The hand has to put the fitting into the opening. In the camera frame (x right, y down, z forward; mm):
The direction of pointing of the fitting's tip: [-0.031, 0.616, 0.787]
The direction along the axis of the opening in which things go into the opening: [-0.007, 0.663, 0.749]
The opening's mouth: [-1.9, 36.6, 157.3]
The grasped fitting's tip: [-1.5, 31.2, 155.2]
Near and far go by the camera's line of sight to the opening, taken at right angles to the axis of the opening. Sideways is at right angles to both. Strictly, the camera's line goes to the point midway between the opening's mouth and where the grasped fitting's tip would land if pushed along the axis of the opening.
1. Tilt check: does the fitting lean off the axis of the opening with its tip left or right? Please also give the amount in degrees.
left, 1°
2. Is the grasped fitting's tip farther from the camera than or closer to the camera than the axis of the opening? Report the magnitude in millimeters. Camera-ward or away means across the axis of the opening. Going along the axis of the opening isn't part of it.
farther, 2.7 mm
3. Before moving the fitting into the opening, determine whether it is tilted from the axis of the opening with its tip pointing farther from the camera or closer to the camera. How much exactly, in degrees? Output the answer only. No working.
farther, 3°
